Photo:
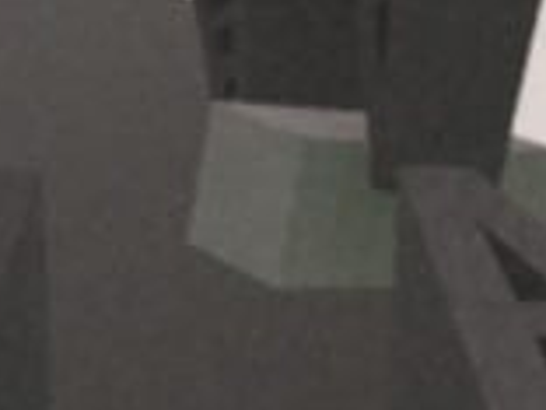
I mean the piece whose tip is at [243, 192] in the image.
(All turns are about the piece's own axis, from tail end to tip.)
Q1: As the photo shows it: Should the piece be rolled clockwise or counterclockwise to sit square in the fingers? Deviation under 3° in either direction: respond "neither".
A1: counterclockwise
